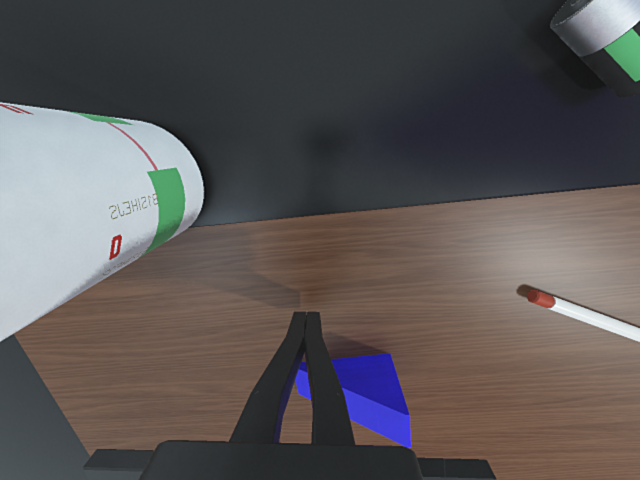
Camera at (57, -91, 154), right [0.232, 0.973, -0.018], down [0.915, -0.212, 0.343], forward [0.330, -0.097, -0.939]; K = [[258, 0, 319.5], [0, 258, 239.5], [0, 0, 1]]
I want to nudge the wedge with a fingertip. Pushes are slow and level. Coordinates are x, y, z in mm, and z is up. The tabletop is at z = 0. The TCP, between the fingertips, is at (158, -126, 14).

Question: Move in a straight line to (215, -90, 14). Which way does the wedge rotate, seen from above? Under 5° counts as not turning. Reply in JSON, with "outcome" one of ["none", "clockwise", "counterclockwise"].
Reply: {"outcome": "clockwise"}
